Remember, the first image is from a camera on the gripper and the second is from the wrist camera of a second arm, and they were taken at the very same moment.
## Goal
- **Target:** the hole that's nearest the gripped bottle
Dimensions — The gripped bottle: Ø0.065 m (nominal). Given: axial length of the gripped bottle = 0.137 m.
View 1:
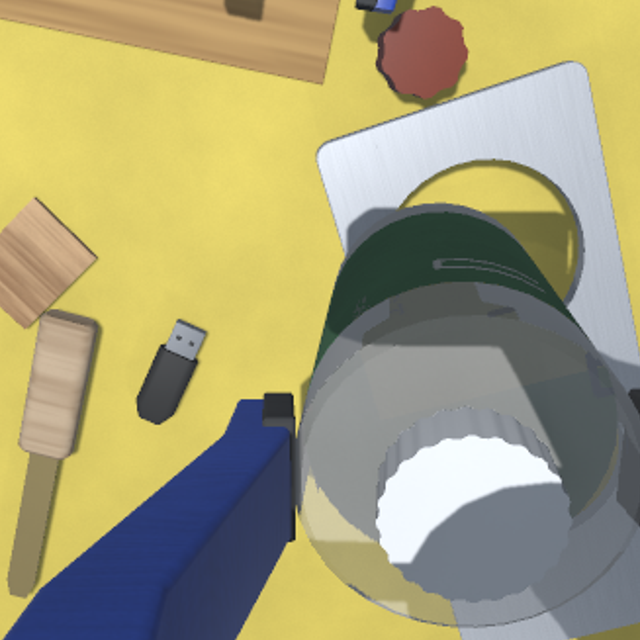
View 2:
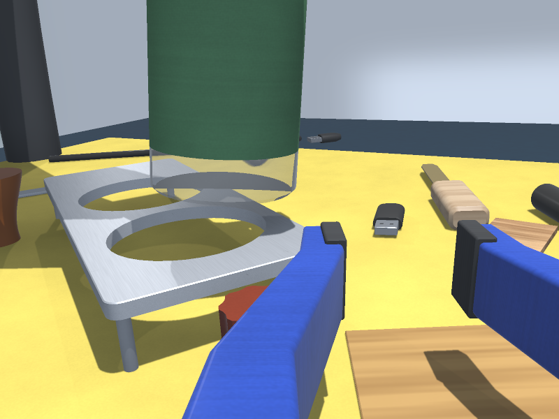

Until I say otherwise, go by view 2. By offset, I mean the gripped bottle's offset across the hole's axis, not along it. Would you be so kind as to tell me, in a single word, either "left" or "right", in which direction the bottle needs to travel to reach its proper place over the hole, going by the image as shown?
left
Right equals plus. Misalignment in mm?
18.0 mm
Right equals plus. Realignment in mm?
-18.0 mm
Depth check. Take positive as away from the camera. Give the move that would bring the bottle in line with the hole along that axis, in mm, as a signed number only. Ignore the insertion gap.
-9.4
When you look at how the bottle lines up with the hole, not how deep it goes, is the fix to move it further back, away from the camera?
No
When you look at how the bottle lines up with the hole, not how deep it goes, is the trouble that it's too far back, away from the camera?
Yes
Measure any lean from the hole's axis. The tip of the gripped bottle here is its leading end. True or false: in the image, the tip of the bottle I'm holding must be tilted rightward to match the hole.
True
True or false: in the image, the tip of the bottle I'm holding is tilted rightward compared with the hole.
False
